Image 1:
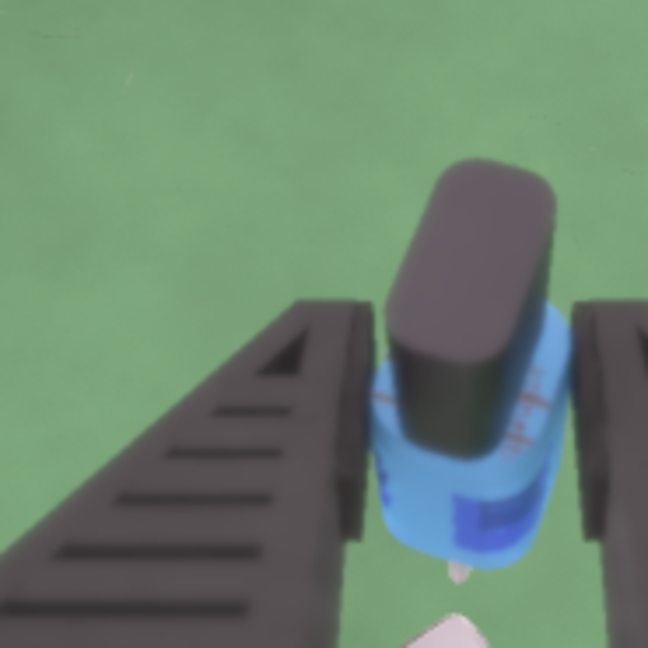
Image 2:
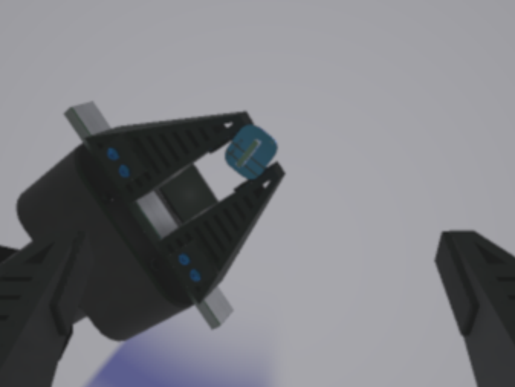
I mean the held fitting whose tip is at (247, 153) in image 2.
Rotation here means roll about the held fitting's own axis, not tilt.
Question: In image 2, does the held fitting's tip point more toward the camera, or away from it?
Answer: Toward
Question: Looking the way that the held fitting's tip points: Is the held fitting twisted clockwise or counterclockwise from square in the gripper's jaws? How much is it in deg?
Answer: Clockwise, 19 degrees
